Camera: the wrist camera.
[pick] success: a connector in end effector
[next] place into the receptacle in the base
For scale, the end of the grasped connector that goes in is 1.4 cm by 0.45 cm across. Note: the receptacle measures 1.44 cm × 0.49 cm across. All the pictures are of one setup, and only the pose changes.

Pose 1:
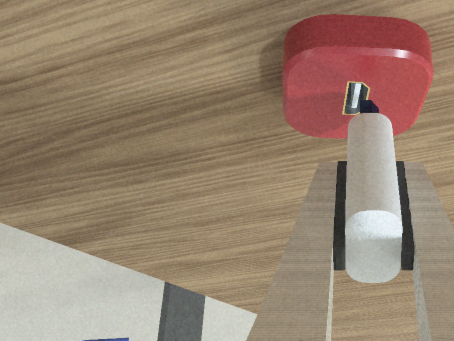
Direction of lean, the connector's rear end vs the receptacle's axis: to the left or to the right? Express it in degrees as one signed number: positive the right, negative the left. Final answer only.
0

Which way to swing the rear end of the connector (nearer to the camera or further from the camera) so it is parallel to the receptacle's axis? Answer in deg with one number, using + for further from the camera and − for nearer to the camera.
31

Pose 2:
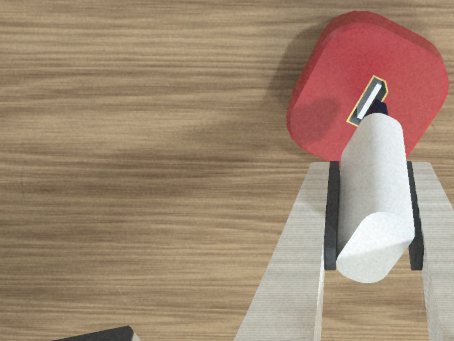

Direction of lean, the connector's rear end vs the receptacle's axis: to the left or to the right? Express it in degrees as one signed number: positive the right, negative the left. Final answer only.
0

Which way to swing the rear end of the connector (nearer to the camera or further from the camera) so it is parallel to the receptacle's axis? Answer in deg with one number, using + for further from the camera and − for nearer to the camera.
0

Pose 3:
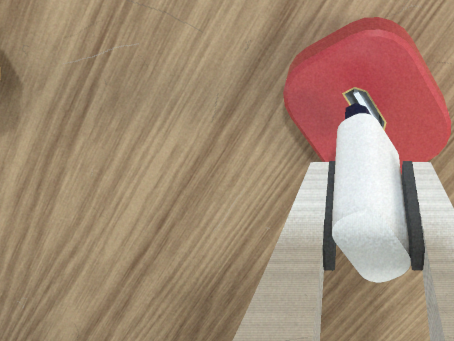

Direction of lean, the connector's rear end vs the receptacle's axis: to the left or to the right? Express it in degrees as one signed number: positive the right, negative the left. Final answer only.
0

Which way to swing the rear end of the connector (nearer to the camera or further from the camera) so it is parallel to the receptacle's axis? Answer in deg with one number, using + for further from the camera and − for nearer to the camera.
0

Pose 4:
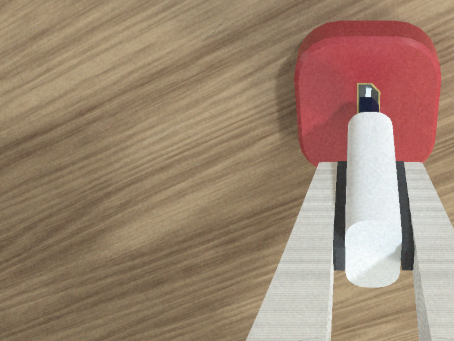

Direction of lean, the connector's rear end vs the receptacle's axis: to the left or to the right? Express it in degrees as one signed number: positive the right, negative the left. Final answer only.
0

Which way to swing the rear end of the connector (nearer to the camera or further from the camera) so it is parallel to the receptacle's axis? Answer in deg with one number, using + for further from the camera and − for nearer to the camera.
1

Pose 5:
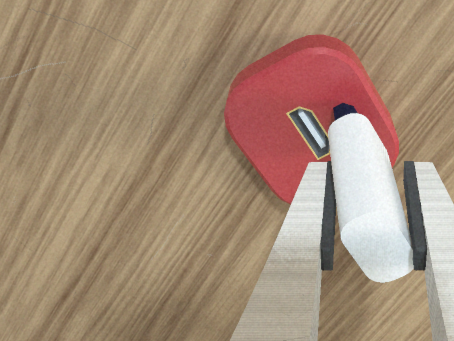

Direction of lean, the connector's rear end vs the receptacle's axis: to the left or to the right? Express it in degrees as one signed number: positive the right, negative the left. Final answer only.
1

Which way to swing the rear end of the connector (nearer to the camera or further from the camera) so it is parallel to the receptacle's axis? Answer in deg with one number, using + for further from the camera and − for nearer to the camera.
-2

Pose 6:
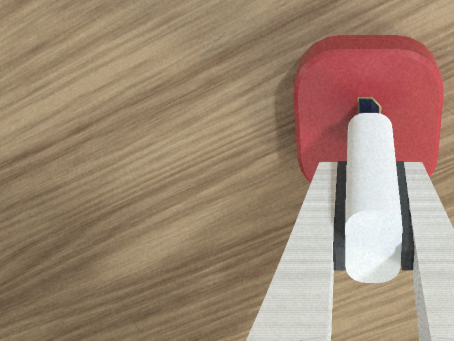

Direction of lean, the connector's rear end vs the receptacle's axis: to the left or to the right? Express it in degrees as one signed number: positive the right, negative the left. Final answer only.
0

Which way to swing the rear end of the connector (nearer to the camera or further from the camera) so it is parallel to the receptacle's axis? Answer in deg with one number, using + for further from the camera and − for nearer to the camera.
0

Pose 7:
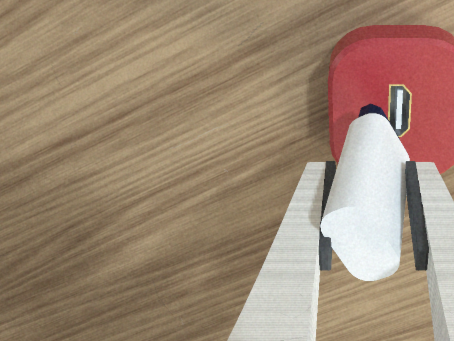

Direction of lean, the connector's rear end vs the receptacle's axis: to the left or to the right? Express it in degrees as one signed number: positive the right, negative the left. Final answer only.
-7

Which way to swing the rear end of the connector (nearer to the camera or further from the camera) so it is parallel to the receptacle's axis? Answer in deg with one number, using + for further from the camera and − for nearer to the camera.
2
